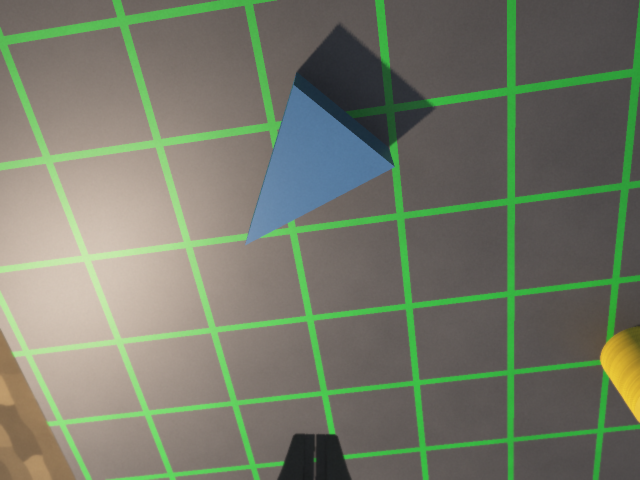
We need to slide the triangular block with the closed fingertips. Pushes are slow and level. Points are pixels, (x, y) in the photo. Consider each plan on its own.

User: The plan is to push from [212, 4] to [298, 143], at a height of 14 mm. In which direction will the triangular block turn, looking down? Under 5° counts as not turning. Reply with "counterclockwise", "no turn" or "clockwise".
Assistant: clockwise

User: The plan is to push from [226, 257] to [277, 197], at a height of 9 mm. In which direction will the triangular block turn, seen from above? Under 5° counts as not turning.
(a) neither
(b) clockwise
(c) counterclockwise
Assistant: a

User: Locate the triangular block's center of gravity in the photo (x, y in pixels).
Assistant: [310, 159]

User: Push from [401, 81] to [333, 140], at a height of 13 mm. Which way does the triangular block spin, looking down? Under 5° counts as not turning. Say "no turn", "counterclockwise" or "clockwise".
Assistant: no turn
